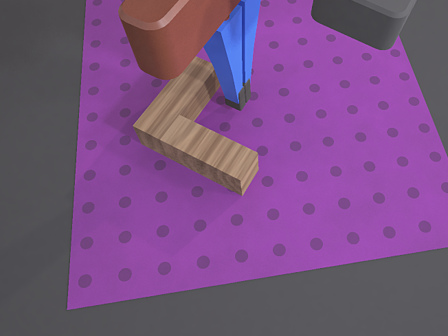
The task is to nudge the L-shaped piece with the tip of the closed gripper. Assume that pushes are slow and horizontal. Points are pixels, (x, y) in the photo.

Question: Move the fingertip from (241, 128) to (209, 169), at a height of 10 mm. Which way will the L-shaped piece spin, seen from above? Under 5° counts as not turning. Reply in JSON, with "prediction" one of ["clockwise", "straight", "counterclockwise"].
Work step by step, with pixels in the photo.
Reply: In the photo, it goes mostly down.
The center of mass is at (193, 127).
The push's line passes right of the center of mass.
Pushing down, right of the center of mass, turns it clockwise.
Answer: {"prediction": "clockwise"}
